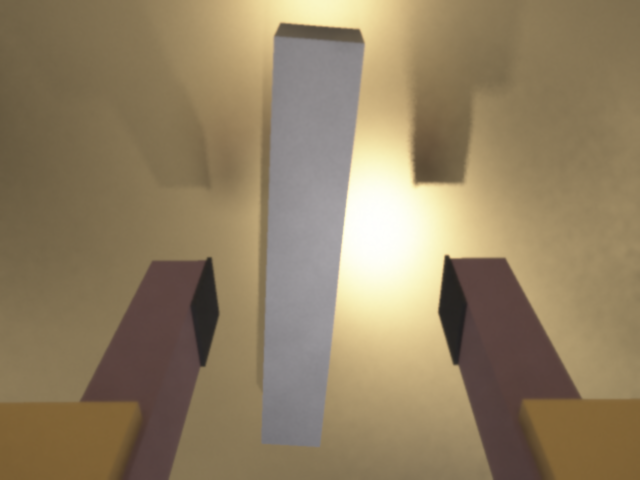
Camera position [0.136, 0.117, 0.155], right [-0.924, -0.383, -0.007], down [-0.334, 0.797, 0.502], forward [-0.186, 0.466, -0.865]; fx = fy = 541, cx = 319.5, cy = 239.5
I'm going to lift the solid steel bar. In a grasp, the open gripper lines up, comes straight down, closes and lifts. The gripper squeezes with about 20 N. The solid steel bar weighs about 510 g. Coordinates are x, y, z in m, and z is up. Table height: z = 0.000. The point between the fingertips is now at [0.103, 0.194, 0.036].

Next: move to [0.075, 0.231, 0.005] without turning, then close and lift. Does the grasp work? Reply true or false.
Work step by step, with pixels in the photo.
Open fingertips: [274, 338] and [441, 337]
Their height above the table: 0.005 m
Way in: a finger hits the solid steel bar at [269, 357].
Answer: false

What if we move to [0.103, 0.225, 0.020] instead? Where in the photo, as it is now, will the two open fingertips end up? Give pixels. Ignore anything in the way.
[196, 330] and [382, 329]
